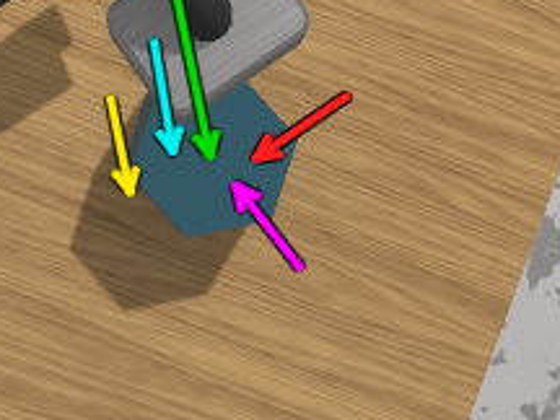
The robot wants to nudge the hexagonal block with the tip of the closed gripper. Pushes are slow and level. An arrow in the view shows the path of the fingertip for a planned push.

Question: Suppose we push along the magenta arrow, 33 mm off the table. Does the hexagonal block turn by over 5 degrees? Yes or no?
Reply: No
